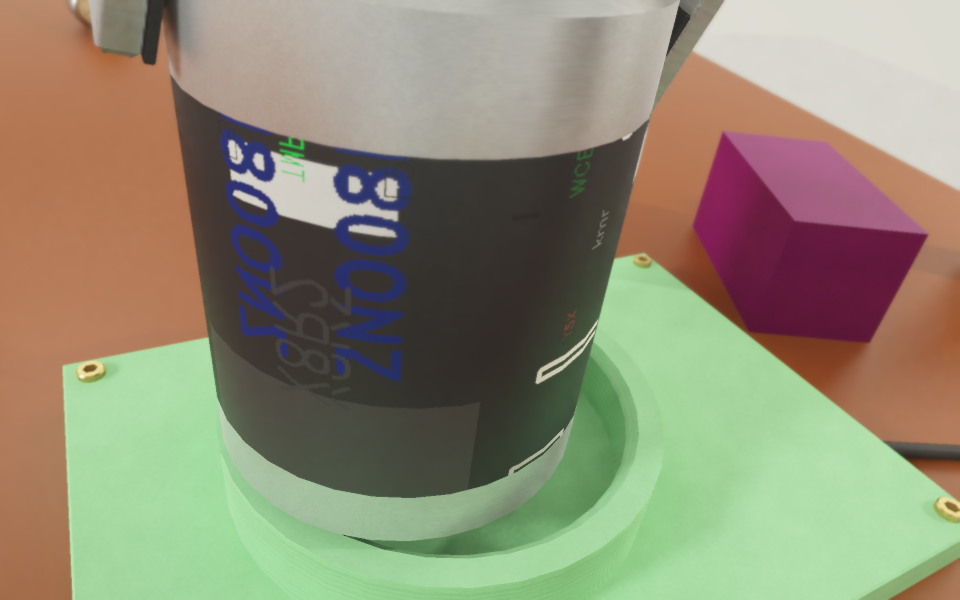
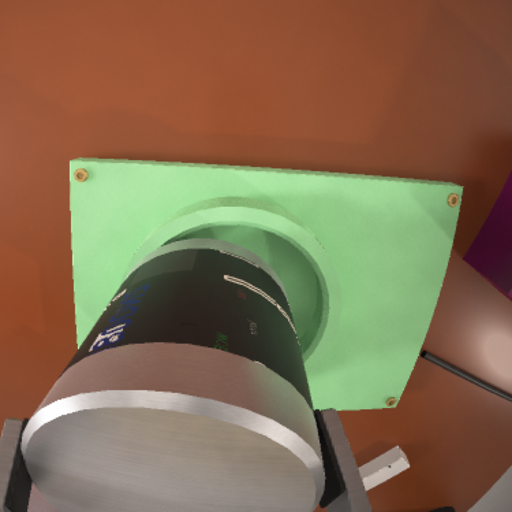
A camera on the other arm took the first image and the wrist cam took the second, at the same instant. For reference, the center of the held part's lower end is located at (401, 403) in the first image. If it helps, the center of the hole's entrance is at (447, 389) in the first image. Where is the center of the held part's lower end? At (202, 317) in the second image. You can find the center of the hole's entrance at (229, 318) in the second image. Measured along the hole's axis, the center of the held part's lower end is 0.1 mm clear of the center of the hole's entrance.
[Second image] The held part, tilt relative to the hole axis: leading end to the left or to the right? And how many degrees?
0.0 degrees
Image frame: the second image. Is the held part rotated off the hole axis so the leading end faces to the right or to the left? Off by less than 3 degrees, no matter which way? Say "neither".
neither
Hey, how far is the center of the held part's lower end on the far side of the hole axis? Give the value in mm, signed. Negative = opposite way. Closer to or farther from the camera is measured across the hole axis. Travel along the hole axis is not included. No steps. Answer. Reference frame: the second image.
0
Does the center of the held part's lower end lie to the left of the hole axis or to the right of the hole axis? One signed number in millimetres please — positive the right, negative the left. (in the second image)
-10
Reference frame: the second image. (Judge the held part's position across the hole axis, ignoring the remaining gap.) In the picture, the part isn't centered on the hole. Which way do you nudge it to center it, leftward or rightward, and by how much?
Rightward, 10 mm
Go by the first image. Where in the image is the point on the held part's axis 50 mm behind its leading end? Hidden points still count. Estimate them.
(415, 156)
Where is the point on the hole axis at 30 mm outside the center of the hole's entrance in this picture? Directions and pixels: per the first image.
(461, 259)
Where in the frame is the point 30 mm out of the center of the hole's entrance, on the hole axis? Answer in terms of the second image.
(226, 368)
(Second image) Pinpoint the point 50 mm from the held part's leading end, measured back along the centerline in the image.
(184, 411)
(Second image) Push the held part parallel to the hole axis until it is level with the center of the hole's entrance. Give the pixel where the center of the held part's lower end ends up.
(202, 317)
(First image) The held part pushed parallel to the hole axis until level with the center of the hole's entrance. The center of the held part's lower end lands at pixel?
(401, 403)
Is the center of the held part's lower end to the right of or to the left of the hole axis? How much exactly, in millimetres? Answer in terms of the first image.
left, 9 mm
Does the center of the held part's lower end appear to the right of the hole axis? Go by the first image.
no
